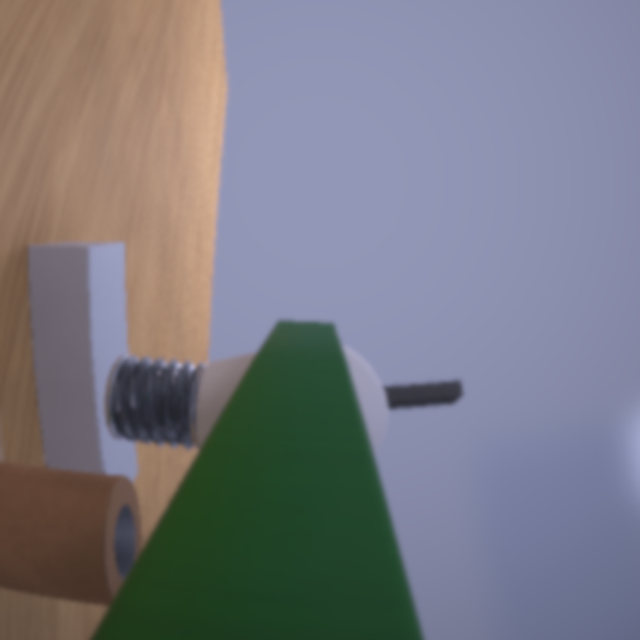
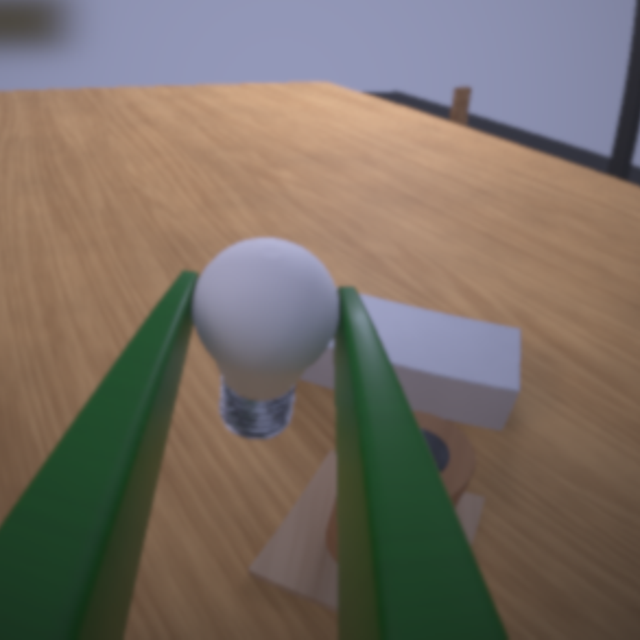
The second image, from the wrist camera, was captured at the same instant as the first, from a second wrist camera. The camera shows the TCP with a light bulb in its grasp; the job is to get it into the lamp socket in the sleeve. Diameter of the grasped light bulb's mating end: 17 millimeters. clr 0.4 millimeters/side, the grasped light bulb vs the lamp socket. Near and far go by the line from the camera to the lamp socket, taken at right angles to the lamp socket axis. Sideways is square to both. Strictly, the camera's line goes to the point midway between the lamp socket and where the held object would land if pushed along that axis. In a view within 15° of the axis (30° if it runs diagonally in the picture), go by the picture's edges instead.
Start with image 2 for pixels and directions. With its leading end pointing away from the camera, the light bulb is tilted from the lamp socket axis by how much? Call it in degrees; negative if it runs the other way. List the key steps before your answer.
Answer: Leading end at (255, 414)
30 mm back along its center line: (263, 328)
If it were straight, that would be at (263, 317)
The difference has a component of 9.6 px closer to the camera
At about 3.0 px/mm, that's 9.6 / 3.0 = 3.2 mm
Its rear end leans asin(3.2 / 30) = 6° that way, so its leading end points farther from the camera
Answer: 6
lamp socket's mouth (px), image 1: (125, 542)
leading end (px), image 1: (119, 396)
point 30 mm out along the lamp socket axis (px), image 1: (261, 547)
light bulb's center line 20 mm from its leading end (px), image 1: (223, 408)
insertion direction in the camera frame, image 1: [-1.00, 0.01, -0.07]
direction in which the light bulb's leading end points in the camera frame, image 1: [-1.00, -0.04, 0.03]
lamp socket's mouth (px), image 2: (414, 452)
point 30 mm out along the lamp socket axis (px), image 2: (445, 362)
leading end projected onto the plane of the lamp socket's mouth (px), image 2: (254, 427)
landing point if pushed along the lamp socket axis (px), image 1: (94, 395)
